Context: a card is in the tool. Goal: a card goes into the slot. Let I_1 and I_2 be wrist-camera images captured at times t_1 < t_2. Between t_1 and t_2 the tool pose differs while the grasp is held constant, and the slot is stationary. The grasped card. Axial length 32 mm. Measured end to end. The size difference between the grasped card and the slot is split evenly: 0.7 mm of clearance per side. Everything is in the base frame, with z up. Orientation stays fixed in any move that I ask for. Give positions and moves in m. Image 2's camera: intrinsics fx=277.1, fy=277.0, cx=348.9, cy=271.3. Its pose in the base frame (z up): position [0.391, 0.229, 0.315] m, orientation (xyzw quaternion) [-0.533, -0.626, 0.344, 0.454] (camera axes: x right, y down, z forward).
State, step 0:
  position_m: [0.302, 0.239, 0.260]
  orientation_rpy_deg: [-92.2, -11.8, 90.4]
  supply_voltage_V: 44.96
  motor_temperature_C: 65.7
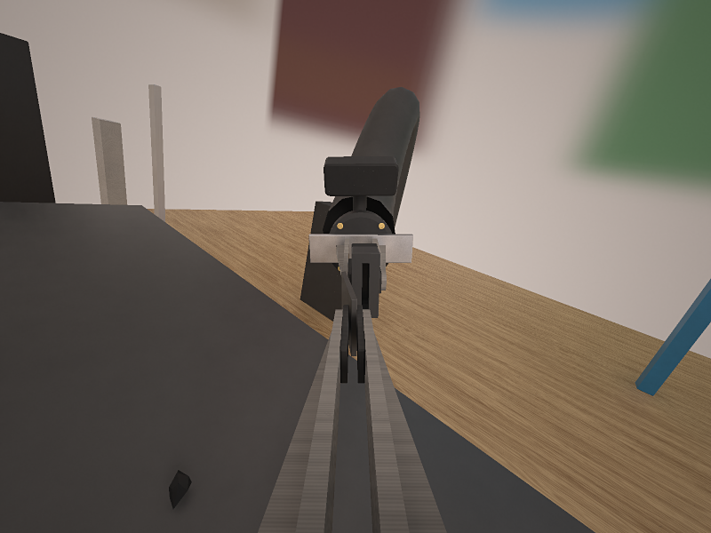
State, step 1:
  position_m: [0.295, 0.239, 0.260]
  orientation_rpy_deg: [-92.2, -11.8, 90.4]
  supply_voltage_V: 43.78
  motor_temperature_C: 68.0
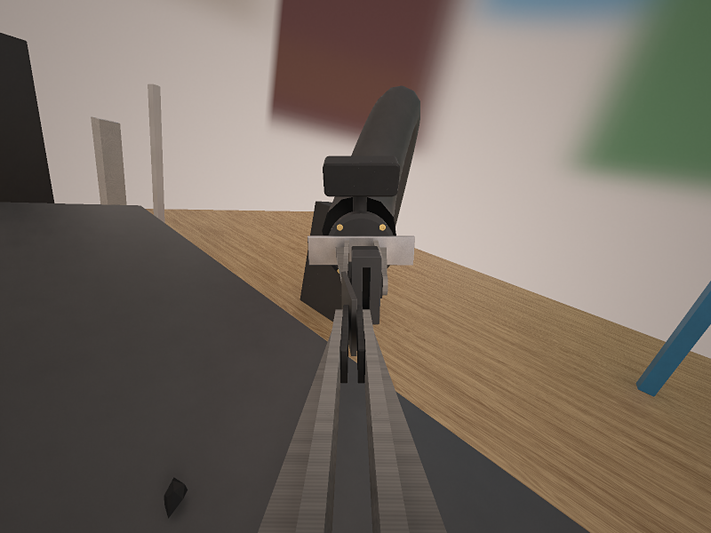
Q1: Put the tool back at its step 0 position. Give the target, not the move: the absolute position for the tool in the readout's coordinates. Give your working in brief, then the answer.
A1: Now at [0.295, 0.239, 0.260]
Move by [0.007, 0.000, 0.000]
x: 0.295 + 0.007 = 0.302
y: 0.239 + 0.000 = 0.239
z: 0.260 + 0.000 = 0.260
Final answer: [0.302, 0.239, 0.260]
